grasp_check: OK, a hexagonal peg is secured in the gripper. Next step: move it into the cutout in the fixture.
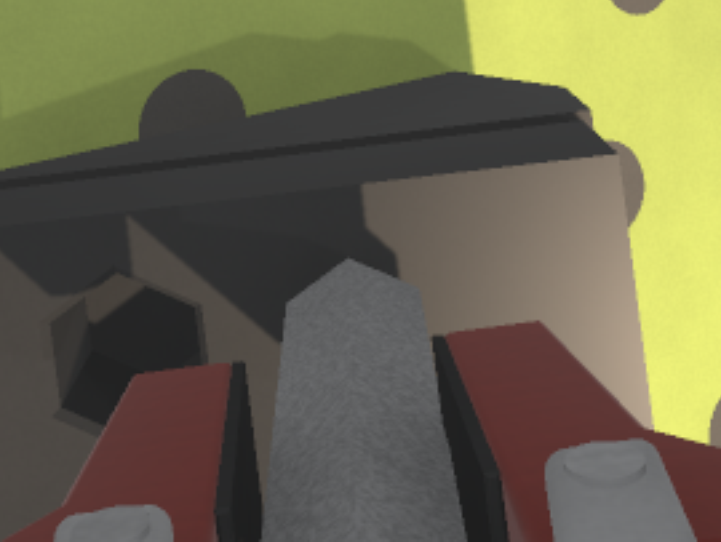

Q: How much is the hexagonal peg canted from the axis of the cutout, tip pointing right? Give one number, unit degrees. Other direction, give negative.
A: -1
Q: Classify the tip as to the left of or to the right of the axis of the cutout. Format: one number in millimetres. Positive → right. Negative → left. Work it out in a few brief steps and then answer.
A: Tip at [357, 333], cutout at [125, 360]
Gap along the axis ≈ 4.6 mm
Pushed straight in, it lands at [357, 317]
Its miss has a component of 216.2 px right
Scale that way ≈ 8.52 px/mm
Offset = 216.2 / 8.52 = 25.4 mm
Answer: 25.4
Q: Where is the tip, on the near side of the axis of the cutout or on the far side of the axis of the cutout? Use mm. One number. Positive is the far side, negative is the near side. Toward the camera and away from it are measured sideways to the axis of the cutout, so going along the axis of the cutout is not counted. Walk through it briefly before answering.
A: Tip at [357, 333], cutout at [125, 360]
Gap along the axis ≈ 4.6 mm
Pushed straight in, it lands at [357, 317]
Its miss has a component of 96.3 px to the near side
Scale that way ≈ 8.46 px/mm
Offset = 96.3 / 8.46 = 11.4 mm
Answer: -11.4
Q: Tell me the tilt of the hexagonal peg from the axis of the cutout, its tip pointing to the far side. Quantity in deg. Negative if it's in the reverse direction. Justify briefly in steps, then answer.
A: If it were straight, the hexagonal peg would be seen about 21° from end-on
It's seen about 24° from end-on
Its tail end leans 24 - 21 = 3° to the far side, so its tip points to the near side
Answer: -3
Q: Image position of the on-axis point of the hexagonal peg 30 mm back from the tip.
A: [364, 484]
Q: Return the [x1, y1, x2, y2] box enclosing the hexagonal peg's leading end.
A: [287, 261, 427, 404]
